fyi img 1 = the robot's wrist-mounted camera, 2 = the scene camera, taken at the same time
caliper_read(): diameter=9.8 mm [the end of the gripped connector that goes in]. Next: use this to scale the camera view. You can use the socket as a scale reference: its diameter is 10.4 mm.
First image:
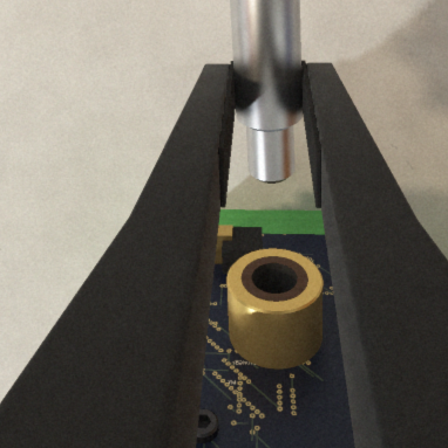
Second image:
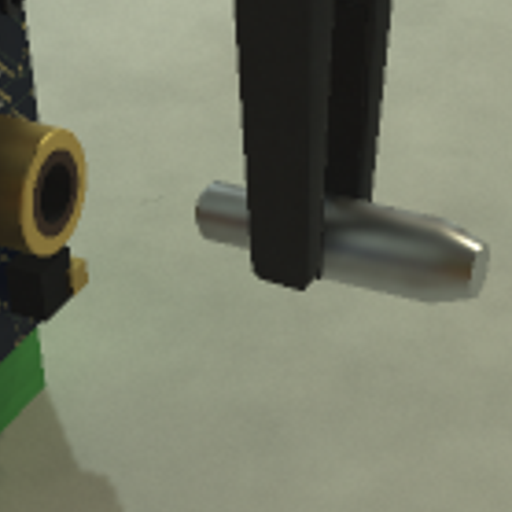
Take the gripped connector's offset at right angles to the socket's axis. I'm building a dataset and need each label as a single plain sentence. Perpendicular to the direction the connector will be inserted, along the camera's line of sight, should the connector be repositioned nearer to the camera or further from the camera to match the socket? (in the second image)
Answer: It should be repositioned further from the camera.

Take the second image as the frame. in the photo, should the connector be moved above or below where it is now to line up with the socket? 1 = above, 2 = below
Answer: 2

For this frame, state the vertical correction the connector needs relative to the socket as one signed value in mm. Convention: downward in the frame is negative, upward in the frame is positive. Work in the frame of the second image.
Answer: -3 mm

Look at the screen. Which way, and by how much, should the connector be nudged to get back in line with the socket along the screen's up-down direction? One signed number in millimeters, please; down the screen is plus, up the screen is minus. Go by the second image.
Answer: +3 mm
